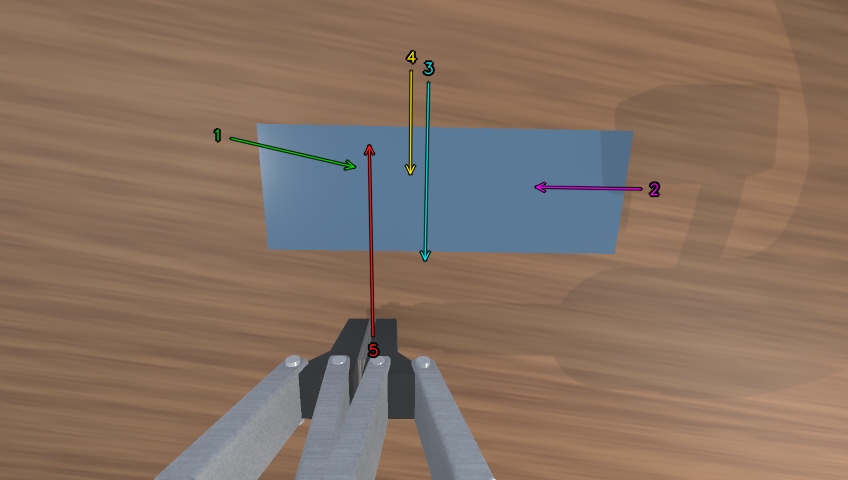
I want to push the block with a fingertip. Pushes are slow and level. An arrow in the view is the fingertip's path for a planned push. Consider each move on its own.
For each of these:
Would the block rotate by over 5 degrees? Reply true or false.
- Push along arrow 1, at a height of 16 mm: false
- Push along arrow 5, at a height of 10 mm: true
